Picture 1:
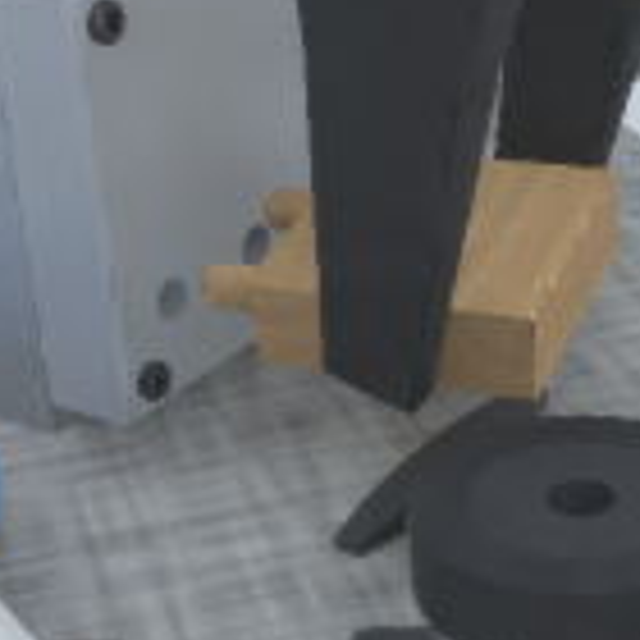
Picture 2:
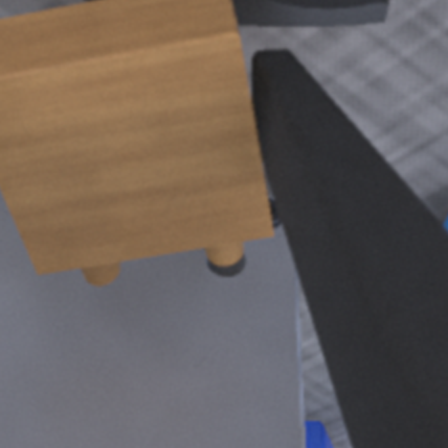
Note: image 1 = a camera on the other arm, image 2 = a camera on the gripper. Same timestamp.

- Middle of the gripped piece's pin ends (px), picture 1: (243, 245)
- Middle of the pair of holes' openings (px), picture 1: (215, 272)
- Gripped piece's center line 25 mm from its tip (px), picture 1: (395, 261)
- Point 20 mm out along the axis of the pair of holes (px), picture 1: (321, 295)
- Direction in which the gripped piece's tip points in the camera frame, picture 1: [-0.89, -0.13, 0.43]
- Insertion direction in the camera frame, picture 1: [-0.80, -0.21, 0.56]
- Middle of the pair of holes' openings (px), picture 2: (166, 254)
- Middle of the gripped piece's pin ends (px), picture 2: (163, 261)
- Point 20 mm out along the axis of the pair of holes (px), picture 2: (165, 182)
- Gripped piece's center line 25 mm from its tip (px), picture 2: (134, 163)
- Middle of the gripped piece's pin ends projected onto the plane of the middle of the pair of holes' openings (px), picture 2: (163, 282)
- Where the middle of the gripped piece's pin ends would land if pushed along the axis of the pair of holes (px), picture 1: (211, 238)
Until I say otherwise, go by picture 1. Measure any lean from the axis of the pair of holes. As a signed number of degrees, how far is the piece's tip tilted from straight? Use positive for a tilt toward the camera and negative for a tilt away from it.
+9°
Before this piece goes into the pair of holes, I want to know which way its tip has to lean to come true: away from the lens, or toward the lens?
Away from the lens
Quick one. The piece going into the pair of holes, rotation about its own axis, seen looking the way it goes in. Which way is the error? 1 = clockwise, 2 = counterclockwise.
2
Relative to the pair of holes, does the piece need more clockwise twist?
Yes.
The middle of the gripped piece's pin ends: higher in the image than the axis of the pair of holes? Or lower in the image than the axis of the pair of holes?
Higher
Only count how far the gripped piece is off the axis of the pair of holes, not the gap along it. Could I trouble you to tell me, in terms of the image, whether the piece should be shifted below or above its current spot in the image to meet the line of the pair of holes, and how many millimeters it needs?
Below, 5.0 mm
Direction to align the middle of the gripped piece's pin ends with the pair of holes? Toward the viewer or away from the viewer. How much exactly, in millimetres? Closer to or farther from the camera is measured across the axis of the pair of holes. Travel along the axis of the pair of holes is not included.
2.8 mm away
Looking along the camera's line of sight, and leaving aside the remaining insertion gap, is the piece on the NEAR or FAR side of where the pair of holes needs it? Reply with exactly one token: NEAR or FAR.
NEAR
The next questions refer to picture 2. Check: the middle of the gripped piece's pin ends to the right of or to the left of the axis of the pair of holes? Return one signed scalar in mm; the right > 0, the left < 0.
-0.5
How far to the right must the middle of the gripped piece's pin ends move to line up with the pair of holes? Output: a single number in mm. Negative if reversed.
0.5
